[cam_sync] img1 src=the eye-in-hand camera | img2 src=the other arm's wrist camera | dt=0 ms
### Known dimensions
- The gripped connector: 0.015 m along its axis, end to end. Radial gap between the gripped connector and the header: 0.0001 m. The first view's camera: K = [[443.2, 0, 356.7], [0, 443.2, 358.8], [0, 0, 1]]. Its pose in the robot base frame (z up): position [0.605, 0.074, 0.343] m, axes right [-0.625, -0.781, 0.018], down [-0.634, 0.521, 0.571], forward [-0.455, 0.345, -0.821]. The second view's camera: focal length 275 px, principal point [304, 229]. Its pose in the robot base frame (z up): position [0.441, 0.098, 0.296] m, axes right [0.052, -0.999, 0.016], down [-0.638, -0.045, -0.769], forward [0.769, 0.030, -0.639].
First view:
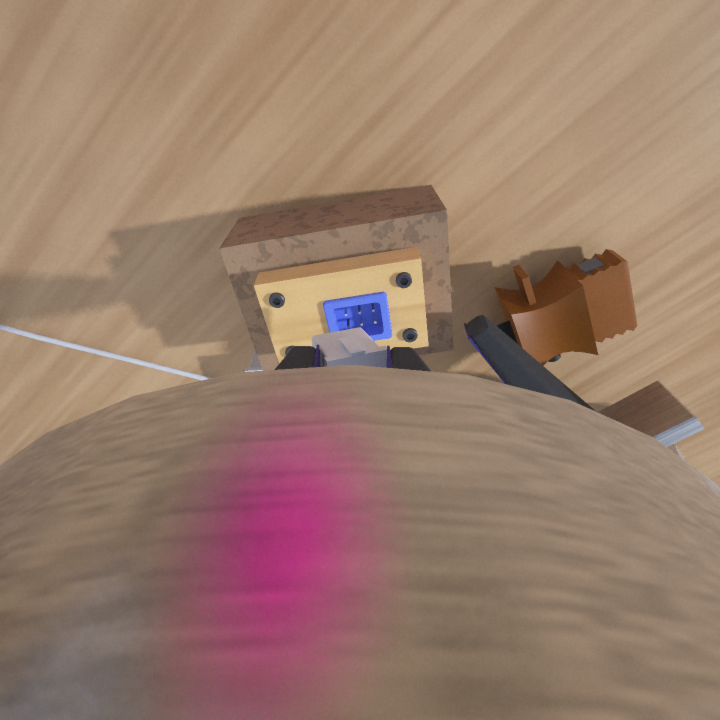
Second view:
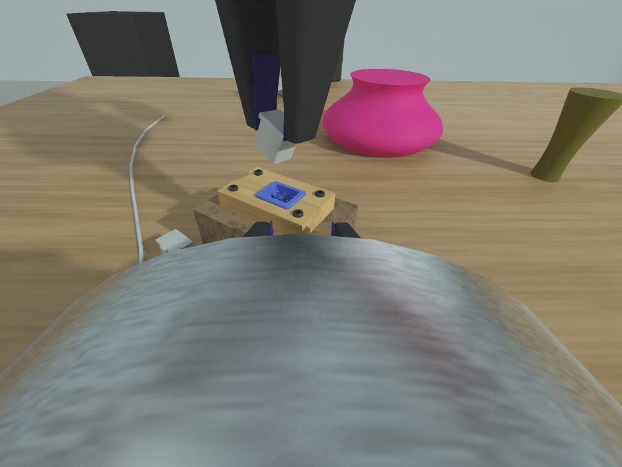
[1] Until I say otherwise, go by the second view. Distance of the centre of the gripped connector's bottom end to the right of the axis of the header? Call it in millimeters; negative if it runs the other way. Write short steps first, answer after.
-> Leading end at [272, 151], header at [280, 192]
Gap along the axis ≈ 17.8 mm
Pushed straight in, it lands at [274, 186]
Its miss has a component of 5.6 px to the left
Scale that way ≈ 2.1 px/mm
Offset = 5.6 / 2.1 = 2.7 mm
Answer: -2.7

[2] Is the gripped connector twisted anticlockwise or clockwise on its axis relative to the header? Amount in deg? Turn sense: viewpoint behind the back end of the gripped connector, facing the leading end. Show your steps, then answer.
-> Across its leading end, its midline runs from [262, 141] to [283, 161]
Matched to the header, that would run from [260, 142] to [285, 161]
So it's rolled about 10° clockwise
Answer: Clockwise, 10°

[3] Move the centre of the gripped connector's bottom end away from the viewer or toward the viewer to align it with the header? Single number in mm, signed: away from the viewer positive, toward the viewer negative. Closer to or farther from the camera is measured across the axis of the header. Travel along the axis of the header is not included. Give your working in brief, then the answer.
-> The second view: leading end at [272, 151], header at [280, 192]
The first view: leading end at [337, 349], header at [358, 321]
Let g be the gap along the axis, d the offset away from the second view's camera, and s the offset to the right in the second view
s ≈ -2.7 mm
In the second view it looks 18.1 mm out along the axis: 0.85 g + 0.53 d + 0.01 s = 18.1
In the first view it looks 7.1 mm out along the axis: 0.5 g - 0.61 d - 0.62 s = 7.1
Solving: g = 17.8 mm, d = 5.7 mm
Answer: -5.7

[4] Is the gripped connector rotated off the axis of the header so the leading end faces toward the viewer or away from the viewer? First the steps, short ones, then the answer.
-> Leading end at [272, 151]
10 mm back along its center line: [279, 132]
If it were straight, that would be at [271, 129]
The difference has a component of 1.8 px toward the viewer
At about 0.87 px/mm, that's 1.8 / 0.87 = 2.1 mm
Its back end leans asin(2.1 / 10) = 12° that way, so its leading end points away from the viewer
Answer: Away

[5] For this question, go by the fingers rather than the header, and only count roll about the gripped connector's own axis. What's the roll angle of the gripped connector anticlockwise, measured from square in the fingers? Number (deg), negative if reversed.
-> 1

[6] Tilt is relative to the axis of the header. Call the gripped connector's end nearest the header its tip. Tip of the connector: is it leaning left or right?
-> Left.

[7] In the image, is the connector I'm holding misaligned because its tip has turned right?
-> No

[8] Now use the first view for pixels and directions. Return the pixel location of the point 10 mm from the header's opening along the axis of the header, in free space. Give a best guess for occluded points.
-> [359, 339]

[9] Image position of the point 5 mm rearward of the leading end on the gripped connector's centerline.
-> [344, 357]

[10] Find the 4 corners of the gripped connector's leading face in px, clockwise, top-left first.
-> [311, 335], [362, 326], [362, 361], [313, 372]

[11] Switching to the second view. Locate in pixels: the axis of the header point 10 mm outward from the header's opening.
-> [280, 173]

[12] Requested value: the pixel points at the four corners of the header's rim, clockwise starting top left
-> [261, 193], [275, 183], [300, 192], [286, 203]

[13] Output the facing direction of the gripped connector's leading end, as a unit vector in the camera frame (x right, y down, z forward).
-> [-0.35, 0.60, 0.72]

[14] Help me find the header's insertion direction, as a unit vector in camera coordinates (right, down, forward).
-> [-0.02, 0.77, 0.64]

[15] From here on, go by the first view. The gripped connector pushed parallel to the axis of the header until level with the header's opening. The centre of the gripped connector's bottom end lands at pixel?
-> [338, 316]

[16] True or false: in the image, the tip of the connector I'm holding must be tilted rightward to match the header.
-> True

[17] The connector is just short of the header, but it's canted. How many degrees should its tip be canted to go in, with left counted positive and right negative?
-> -21°
